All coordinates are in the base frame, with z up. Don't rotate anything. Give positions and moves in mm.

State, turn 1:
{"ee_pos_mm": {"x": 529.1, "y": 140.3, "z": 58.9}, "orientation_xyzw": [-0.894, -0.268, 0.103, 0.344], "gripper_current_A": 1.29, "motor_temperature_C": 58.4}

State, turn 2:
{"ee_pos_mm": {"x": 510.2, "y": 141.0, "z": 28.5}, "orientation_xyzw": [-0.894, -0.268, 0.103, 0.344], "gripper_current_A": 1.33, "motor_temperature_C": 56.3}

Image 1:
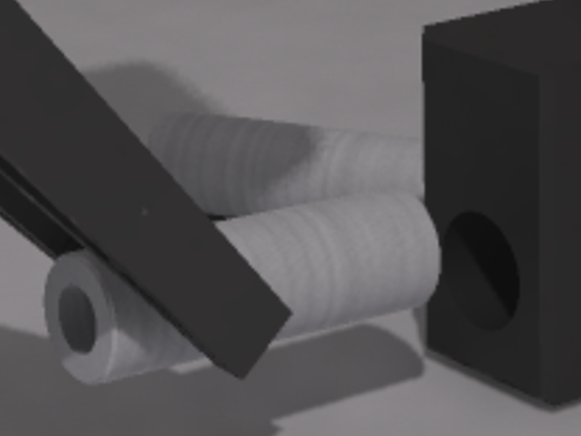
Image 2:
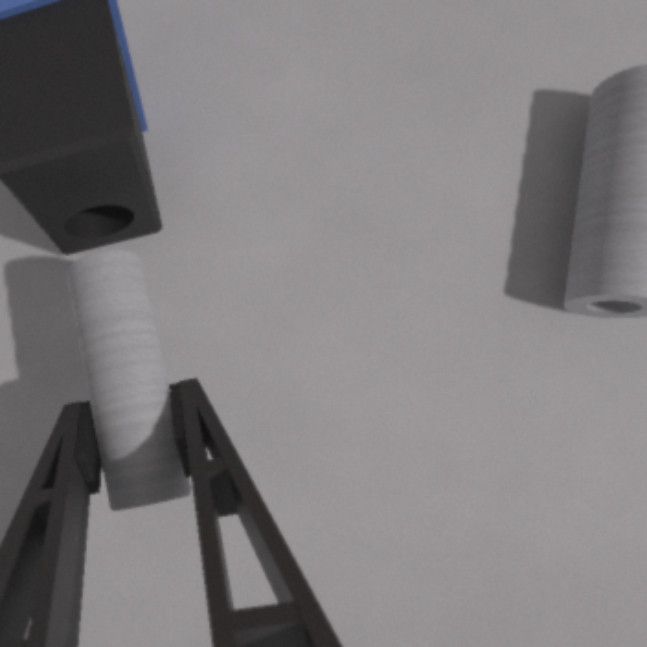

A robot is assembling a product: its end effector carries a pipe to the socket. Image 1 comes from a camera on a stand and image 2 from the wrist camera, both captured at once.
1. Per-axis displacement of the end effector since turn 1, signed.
{"x": -18.9, "y": 0.7, "z": -30.4}
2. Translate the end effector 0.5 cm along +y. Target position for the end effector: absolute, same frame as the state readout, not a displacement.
{"x": 510.2, "y": 146.0, "z": 28.5}
